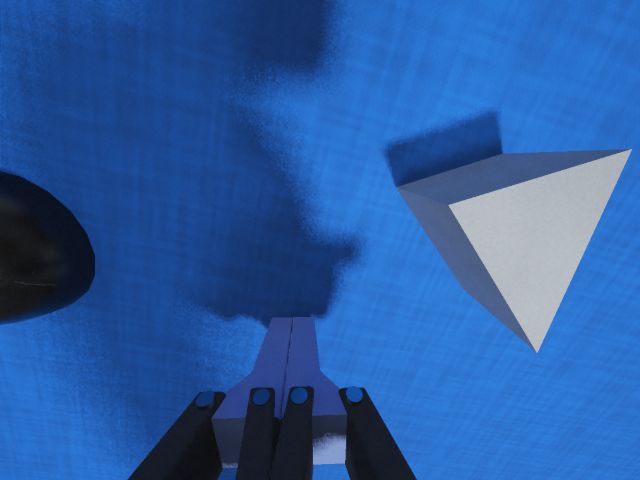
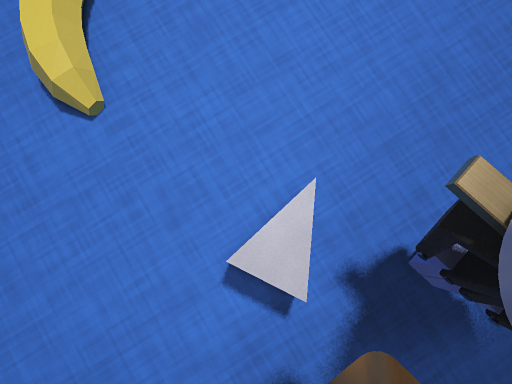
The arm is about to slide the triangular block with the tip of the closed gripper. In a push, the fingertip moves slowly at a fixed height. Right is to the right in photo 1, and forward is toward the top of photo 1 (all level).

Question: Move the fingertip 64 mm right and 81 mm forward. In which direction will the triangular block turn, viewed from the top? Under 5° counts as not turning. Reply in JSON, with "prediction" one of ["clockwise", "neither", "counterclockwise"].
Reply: {"prediction": "clockwise"}
